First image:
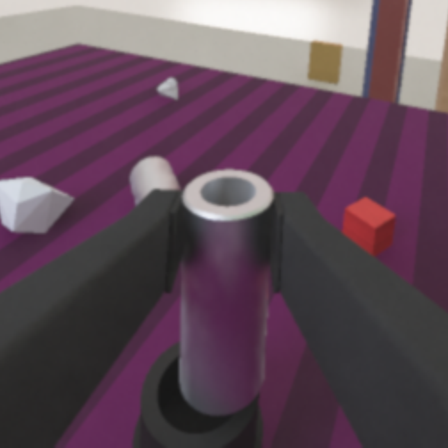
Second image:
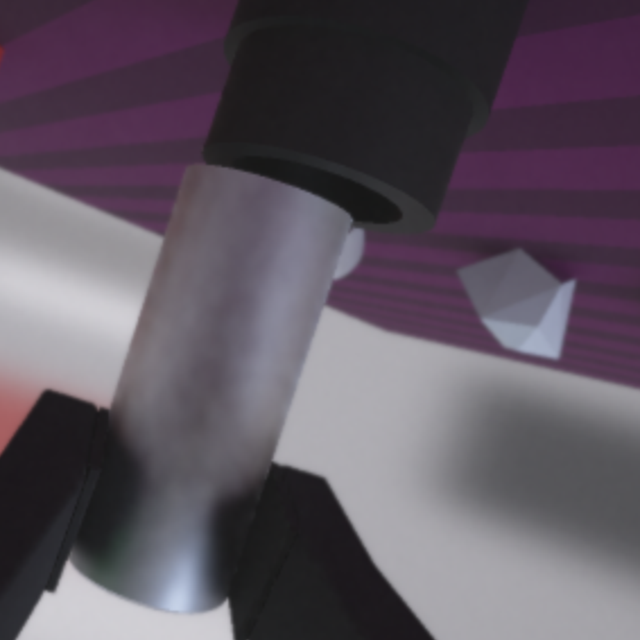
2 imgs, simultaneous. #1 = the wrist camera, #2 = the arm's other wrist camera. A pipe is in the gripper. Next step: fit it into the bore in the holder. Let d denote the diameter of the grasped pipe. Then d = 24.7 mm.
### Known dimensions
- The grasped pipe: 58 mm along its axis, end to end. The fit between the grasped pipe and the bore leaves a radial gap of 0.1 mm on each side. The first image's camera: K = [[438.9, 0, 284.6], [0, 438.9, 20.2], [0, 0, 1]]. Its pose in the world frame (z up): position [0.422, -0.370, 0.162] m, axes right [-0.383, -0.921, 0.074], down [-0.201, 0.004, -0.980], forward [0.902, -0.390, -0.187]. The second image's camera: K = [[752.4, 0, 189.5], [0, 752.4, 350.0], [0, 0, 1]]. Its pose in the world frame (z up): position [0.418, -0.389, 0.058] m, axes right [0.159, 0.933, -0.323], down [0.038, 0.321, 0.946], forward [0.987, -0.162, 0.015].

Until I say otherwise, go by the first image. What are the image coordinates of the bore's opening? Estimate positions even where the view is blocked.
(201, 386)

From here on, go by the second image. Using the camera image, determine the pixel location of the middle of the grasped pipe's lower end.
(268, 195)

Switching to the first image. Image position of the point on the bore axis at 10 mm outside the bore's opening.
(203, 357)

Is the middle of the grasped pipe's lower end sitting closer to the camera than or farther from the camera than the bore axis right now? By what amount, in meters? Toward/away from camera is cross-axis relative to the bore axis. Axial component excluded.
0.0020 m farther

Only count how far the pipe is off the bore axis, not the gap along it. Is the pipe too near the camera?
No

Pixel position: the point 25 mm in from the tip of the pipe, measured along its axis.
(225, 296)

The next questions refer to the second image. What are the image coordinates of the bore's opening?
(315, 192)

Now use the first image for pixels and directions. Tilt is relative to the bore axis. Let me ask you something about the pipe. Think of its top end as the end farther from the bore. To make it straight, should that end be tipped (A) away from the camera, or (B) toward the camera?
B

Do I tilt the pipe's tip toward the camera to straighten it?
No.

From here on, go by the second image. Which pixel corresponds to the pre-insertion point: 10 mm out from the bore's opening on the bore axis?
(292, 259)

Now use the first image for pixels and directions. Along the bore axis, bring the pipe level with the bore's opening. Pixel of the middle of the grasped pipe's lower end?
(222, 378)

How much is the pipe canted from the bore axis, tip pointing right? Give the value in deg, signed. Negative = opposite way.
1

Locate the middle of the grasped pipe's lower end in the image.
(222, 372)

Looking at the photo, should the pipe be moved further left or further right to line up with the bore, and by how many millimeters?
Further left, 5.9 mm

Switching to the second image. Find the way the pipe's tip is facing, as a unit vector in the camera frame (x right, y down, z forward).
[0.31, -0.95, -0.06]

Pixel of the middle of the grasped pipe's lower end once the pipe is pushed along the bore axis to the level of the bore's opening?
(273, 180)
